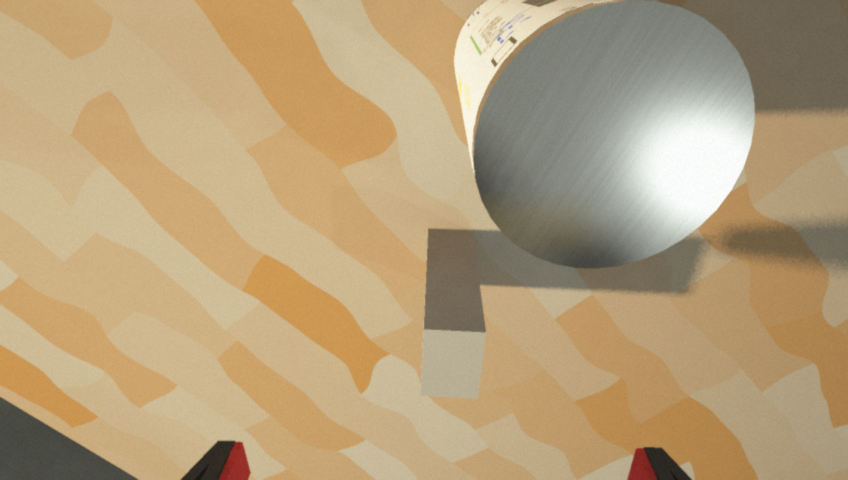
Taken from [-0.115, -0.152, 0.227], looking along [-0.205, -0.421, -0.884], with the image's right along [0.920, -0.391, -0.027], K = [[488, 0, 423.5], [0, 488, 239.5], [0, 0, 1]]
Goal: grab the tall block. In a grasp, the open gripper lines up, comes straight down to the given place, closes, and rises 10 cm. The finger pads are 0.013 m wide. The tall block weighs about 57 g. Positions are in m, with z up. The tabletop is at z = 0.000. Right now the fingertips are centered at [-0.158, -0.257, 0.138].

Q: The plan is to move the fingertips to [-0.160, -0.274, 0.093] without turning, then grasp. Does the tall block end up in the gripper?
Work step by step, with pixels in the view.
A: Open fingertips: [310, 382] and [591, 385]
Their height above the table: 0.093 m
Way in: clear.
Between the pads: nothing. They close 0.010 m short of it.
Answer: No

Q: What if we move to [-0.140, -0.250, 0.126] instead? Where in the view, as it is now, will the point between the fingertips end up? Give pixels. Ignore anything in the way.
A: [487, 391]

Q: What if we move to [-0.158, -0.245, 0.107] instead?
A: [422, 349]

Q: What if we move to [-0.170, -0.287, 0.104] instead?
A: [438, 439]

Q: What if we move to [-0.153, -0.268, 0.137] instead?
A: [469, 476]
